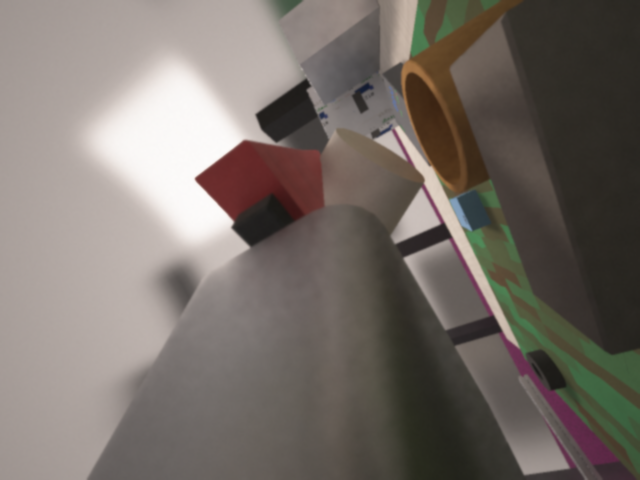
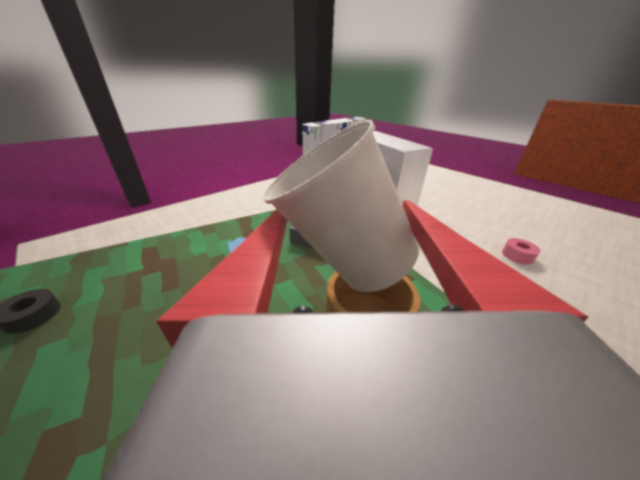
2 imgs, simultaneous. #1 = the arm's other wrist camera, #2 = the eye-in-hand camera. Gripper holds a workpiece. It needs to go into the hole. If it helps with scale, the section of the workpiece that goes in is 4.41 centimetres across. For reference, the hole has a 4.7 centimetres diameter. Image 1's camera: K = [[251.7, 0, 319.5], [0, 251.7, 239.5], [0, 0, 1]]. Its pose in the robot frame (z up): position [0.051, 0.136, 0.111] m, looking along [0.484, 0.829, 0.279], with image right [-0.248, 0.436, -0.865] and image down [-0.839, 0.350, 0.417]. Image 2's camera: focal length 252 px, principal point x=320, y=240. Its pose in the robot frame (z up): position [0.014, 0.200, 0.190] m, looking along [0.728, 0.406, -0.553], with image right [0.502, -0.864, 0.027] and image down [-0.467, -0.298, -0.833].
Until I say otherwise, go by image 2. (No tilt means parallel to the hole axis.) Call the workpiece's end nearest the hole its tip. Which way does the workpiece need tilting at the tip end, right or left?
Left
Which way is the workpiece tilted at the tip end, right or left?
Right
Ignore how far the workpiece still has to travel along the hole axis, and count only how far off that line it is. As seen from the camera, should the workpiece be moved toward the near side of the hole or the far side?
near
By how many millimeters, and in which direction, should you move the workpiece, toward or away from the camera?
3 mm toward the camera
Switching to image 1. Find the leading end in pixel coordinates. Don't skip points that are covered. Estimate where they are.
x=381, y=153
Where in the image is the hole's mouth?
x=430, y=132
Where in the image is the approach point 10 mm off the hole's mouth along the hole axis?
x=406, y=145
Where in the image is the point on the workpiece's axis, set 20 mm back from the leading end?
x=357, y=192
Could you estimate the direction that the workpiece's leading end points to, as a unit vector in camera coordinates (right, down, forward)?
[0.42, -0.73, -0.54]
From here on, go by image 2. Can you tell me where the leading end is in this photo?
x=379, y=260
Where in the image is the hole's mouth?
x=372, y=289
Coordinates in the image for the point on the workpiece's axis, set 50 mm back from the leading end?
x=332, y=188
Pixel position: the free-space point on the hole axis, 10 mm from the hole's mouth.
x=375, y=277
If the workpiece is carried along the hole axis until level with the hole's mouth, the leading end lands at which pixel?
x=374, y=287
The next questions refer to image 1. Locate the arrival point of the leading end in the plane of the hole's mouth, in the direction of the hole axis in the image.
x=427, y=128
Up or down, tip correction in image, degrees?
Down 32°
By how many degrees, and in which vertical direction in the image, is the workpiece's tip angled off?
32° up
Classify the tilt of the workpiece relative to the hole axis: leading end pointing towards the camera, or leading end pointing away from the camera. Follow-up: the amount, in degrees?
Towards, 16°
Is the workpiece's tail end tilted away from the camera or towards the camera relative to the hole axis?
Away
